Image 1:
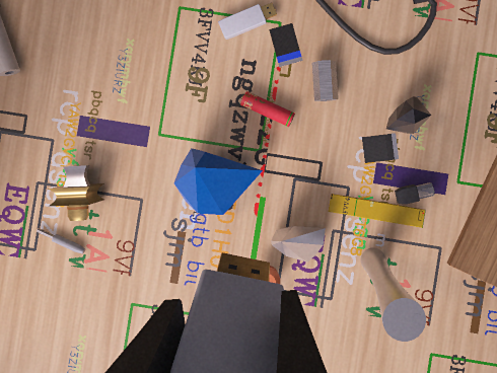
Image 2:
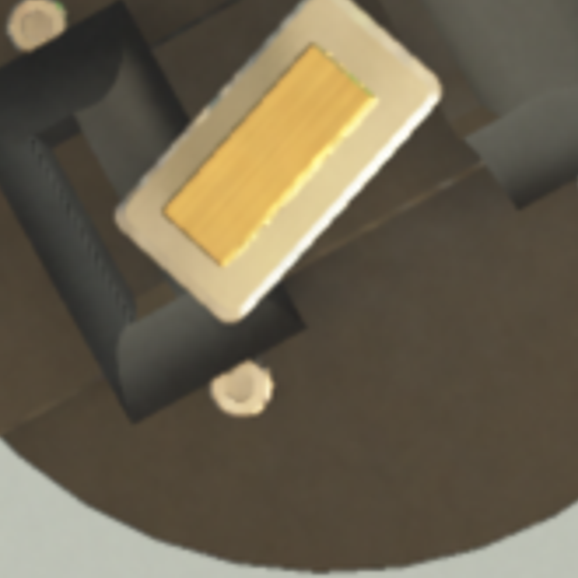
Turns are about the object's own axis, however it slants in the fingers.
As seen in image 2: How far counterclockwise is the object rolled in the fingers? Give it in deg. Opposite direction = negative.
19
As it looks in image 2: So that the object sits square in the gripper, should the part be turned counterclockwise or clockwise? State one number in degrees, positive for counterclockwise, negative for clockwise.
-19
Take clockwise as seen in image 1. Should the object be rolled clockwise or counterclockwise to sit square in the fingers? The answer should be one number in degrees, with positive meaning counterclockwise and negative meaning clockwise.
19
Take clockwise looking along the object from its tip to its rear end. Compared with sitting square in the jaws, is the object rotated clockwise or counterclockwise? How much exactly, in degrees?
counterclockwise, 19°
